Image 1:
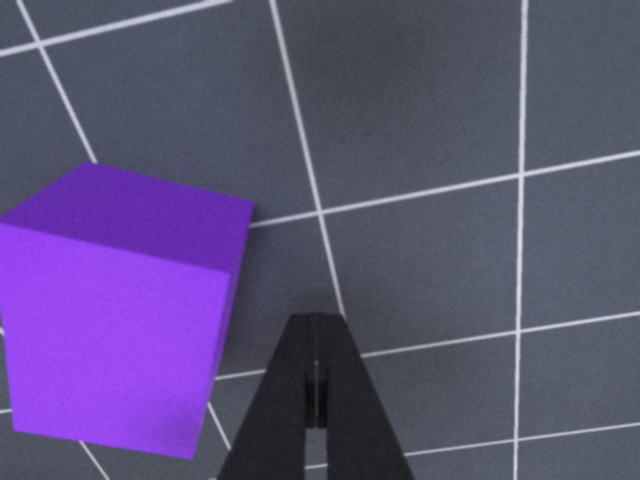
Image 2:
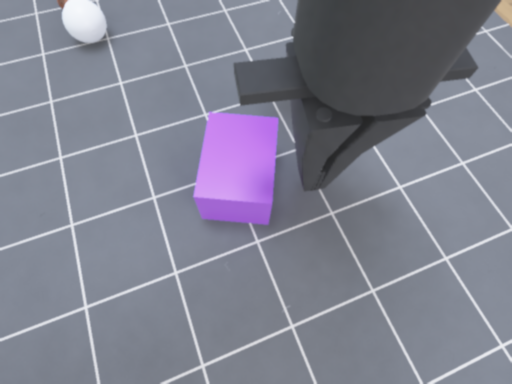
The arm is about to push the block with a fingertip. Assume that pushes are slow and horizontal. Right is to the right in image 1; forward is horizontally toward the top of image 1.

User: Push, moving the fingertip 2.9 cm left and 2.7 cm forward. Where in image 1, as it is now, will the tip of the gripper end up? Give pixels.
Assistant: (191, 244)

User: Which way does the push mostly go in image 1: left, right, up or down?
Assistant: left

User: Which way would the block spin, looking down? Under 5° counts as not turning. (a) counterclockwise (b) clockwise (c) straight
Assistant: a

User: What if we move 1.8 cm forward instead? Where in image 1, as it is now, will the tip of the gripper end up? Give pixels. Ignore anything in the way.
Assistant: (316, 276)

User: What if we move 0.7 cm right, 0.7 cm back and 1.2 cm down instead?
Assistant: (342, 326)

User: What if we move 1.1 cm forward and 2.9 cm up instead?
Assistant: (315, 391)
